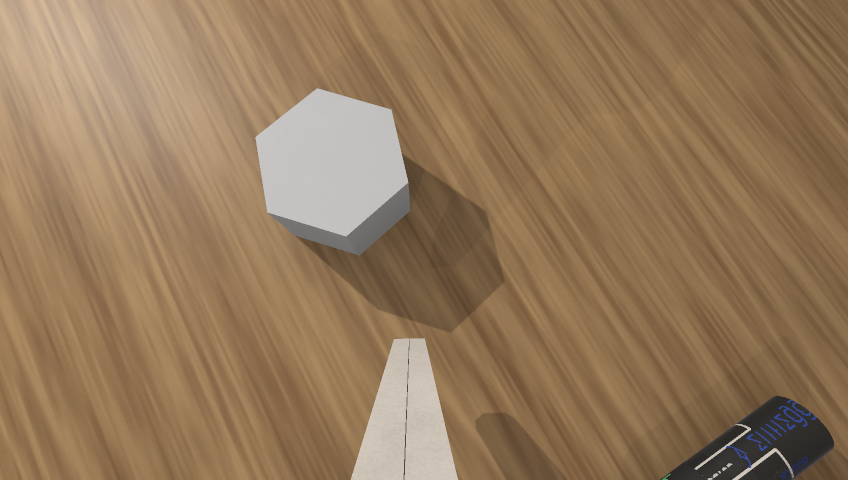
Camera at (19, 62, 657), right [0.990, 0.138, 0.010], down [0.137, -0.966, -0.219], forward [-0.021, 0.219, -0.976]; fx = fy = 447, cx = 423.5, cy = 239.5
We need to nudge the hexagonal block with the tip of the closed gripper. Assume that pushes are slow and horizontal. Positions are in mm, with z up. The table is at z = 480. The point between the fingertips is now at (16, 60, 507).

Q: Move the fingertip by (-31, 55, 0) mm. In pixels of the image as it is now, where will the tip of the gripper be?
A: (345, 175)

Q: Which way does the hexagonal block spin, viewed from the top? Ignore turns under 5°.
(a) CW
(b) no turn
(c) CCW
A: b

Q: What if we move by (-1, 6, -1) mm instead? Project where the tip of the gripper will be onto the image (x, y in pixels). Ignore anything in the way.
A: (410, 327)

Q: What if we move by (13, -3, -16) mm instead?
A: (446, 361)
